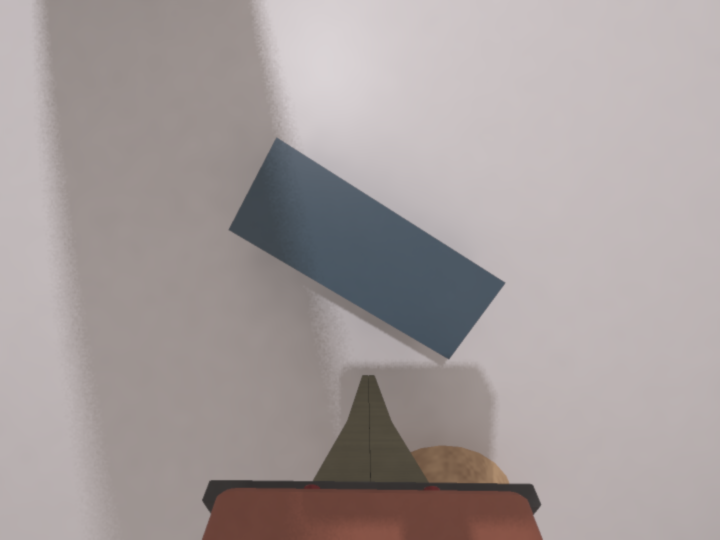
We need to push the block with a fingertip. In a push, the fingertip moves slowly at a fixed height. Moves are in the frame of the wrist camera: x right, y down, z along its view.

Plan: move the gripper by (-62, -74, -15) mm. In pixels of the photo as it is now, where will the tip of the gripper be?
(213, 204)

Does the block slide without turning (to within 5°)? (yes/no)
yes

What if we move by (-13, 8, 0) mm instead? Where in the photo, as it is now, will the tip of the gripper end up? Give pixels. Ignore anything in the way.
(339, 396)
